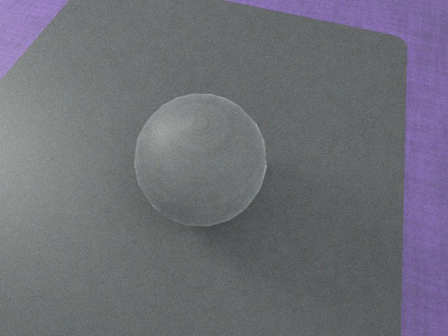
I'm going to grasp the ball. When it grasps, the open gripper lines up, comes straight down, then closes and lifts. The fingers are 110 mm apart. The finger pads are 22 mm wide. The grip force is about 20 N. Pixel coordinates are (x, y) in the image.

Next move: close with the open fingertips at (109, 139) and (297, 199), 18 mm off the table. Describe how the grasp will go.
It's held firmly, and lifts cleanly.
